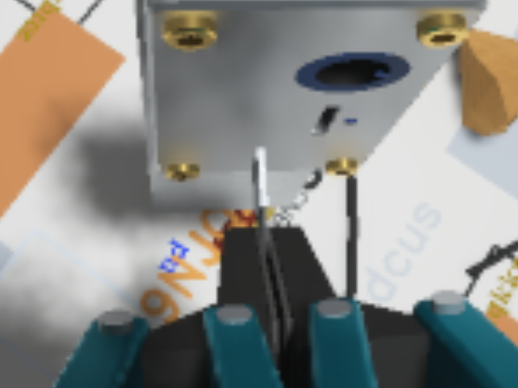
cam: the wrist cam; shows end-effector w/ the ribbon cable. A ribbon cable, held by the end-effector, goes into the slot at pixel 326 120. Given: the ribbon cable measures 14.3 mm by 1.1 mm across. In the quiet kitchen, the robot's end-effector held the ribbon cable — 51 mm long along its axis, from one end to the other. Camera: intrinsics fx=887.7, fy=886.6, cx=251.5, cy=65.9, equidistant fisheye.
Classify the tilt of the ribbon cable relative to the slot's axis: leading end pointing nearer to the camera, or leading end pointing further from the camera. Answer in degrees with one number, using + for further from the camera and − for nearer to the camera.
-2
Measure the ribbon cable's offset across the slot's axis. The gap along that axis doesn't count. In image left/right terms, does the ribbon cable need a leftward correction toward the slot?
No
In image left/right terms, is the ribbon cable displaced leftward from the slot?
Yes
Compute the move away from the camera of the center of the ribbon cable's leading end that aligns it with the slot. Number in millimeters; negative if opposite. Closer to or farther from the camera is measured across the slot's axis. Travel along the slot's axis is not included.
-8.4
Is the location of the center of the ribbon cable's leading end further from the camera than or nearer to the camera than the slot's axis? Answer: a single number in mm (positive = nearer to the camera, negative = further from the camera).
-8.4
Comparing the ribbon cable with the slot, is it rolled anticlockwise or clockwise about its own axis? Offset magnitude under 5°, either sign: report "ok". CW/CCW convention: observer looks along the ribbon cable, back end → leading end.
ok
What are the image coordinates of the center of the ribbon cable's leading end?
[257, 157]
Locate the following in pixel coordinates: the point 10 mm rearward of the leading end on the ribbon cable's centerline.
[260, 213]
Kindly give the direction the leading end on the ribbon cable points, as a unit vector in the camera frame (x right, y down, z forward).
[-0.06, -0.95, 0.31]
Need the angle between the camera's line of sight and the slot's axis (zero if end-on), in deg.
73°
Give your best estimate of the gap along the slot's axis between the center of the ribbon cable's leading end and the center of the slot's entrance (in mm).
3.3 mm
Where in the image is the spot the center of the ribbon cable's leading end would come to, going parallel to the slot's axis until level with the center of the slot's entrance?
[256, 139]
